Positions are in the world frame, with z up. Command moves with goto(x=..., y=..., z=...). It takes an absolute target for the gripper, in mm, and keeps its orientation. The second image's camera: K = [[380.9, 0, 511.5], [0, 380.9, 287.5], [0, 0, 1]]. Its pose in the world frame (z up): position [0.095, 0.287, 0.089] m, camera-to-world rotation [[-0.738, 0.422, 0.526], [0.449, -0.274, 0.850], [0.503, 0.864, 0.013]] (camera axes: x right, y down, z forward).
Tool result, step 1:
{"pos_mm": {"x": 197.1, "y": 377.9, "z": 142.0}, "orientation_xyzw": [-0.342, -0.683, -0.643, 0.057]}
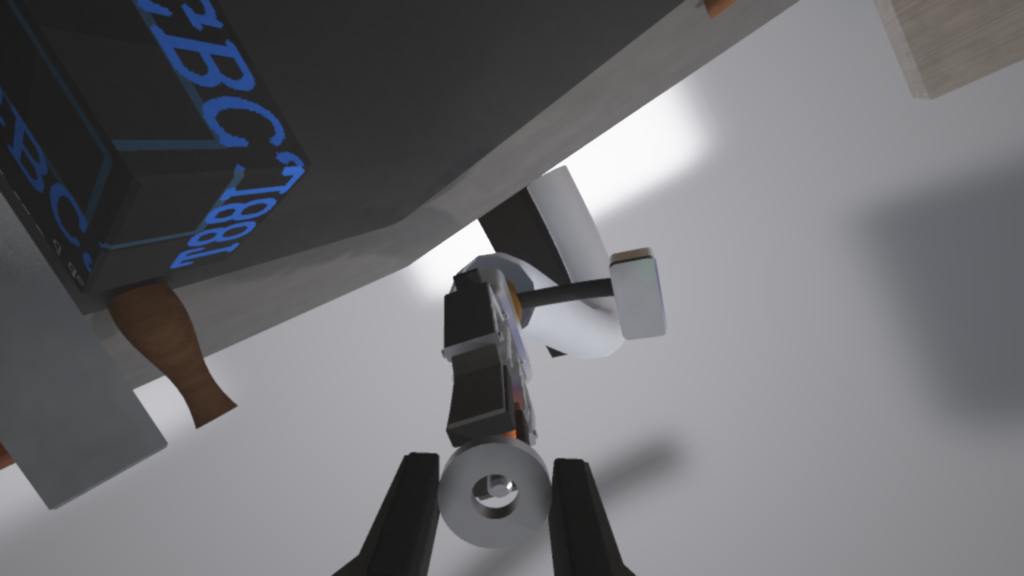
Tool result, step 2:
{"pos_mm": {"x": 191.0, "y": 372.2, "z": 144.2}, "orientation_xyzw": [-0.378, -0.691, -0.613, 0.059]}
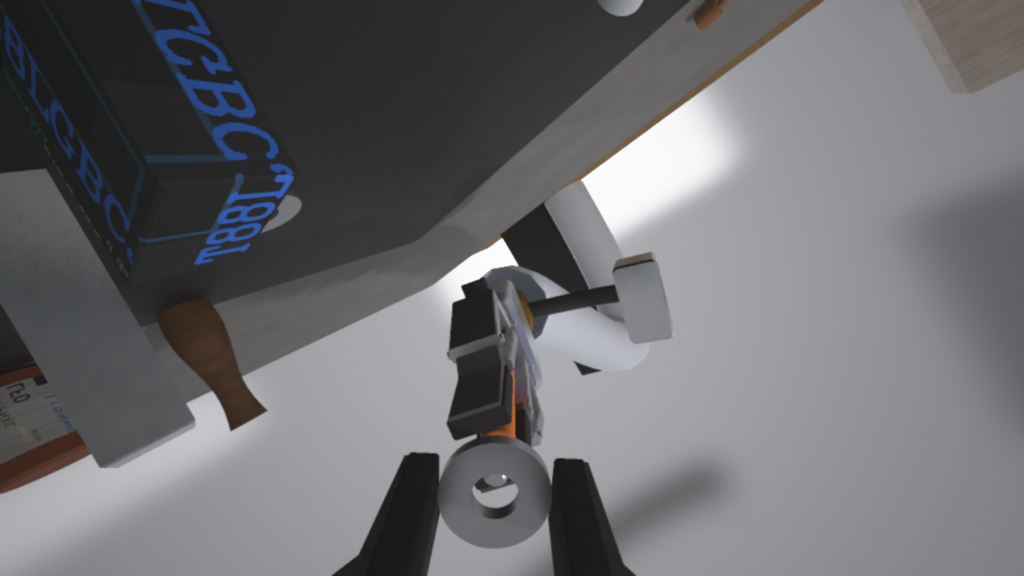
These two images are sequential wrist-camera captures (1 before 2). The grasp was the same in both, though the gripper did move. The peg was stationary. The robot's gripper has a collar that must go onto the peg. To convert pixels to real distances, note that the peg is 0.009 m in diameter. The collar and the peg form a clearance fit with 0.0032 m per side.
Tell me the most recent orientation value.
[-0.378, -0.691, -0.613, 0.059]
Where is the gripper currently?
{"x": 191.0, "y": 372.2, "z": 144.2}
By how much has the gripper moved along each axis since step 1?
{"x": -6.1, "y": -5.7, "z": 2.2}
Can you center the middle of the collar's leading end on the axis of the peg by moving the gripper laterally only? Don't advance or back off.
goto(x=198.5, y=371.7, z=154.2)
